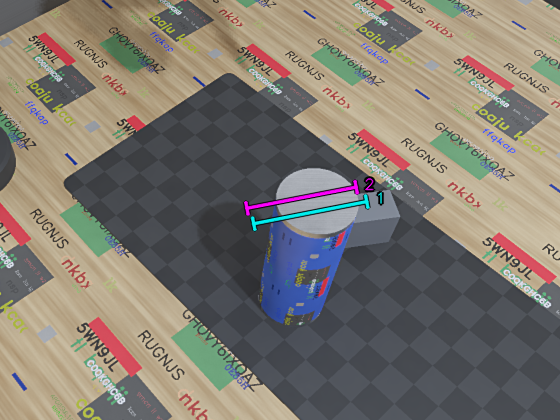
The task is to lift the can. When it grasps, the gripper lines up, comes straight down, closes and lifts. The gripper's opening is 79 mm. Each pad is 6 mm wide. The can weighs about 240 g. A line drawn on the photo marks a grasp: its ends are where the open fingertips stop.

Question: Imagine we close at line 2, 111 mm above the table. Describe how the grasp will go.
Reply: A finger catches its edge, and pushes it aside.
